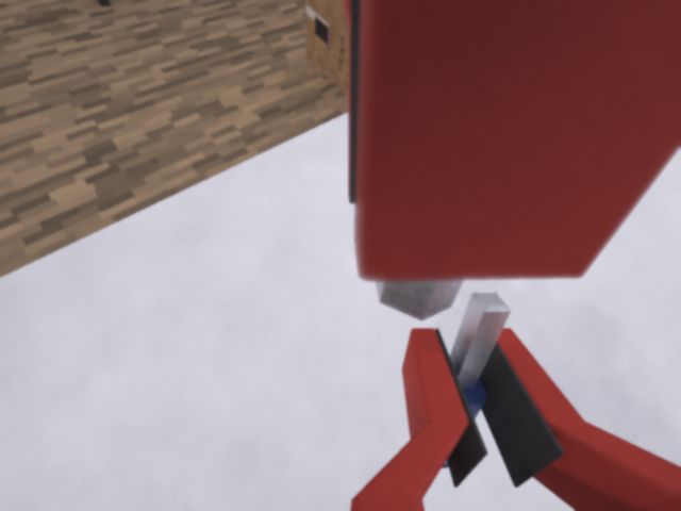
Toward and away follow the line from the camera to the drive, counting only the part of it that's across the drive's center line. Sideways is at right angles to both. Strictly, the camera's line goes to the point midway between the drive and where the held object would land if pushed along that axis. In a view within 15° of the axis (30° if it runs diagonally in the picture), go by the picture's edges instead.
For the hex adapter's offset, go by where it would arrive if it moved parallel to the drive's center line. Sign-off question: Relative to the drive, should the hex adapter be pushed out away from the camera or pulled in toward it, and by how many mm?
Out away from the camera, 18.9 mm

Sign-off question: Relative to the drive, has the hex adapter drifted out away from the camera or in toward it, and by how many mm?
In toward the camera, 18.9 mm

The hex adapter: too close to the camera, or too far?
Too close

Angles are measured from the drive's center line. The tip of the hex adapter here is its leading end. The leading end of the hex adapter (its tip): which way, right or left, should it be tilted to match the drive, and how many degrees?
Right, 6°

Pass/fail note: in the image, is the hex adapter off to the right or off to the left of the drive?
Off to the left
